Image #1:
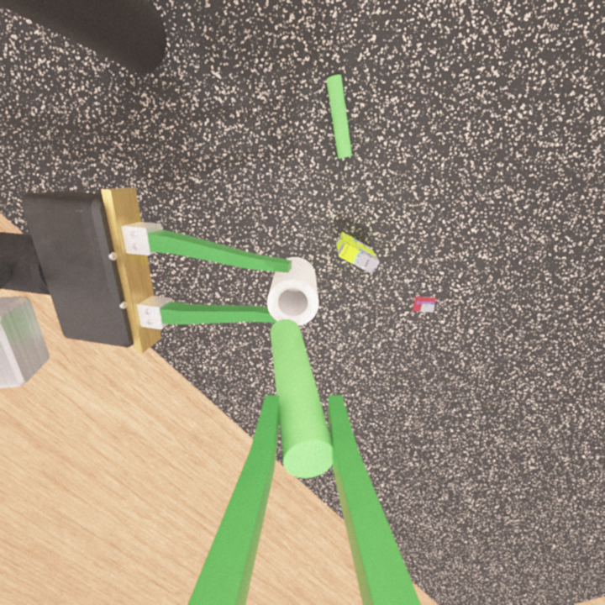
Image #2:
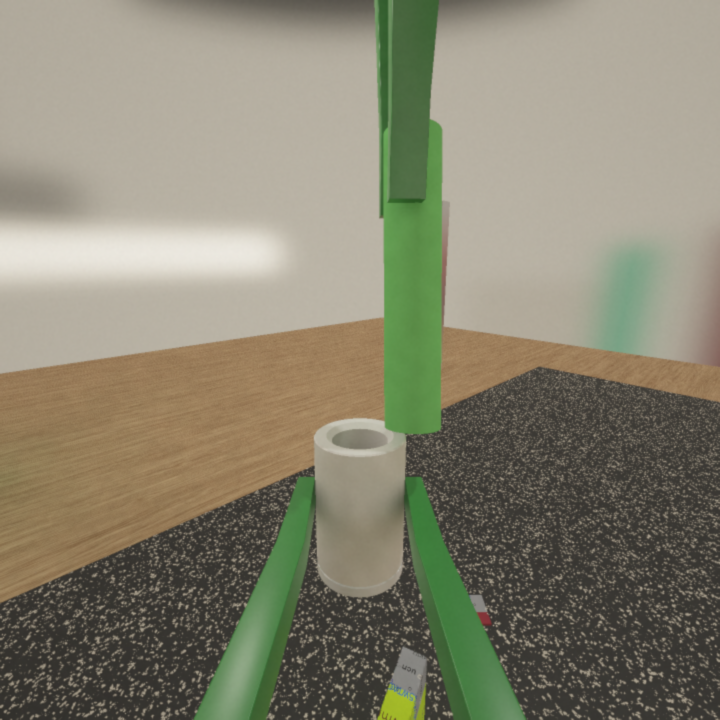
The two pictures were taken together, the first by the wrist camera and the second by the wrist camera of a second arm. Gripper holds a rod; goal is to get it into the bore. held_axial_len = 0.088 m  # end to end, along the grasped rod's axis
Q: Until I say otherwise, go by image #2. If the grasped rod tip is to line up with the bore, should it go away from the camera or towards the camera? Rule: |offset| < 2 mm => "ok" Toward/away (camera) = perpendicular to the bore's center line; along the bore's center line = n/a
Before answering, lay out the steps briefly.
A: Image #2: tip at [412, 426], bore at [359, 434]
Image #1: tip at [285, 331], bore at [292, 304]
Let g be the gap along the axis, d the offset away from image #2's camera, and s the offset to the right in image #2
s ≈ 16.5 mm
In image #2 it looks 2.4 mm out along the axis: 0.92 g + 0.39 d - 0.03 s = 2.4
In image #1 it looks -3.2 mm across the axis (right is positive): 1.0 d - 0.03 s = -3.2
Solving: g = 4.3 mm, d = -2.7 mm
Answer: away
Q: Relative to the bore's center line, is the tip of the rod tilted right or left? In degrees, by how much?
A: right, 1°
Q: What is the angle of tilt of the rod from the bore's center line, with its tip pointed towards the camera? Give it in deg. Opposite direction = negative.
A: 8
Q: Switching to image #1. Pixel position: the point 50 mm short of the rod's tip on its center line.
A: [295, 386]
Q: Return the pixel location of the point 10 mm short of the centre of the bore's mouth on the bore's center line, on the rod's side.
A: [292, 311]
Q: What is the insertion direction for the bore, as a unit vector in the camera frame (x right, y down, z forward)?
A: [0.00, -0.40, 0.91]
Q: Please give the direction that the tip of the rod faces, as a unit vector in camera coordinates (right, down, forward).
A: [-0.14, -0.40, 0.91]
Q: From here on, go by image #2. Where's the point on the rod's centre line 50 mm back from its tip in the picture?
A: [412, 263]
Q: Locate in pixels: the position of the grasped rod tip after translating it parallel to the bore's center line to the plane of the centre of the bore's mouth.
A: [411, 439]
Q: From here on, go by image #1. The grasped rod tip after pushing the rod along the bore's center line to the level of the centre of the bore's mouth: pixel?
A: [285, 328]
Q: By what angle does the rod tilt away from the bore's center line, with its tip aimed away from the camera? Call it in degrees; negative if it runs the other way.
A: 1
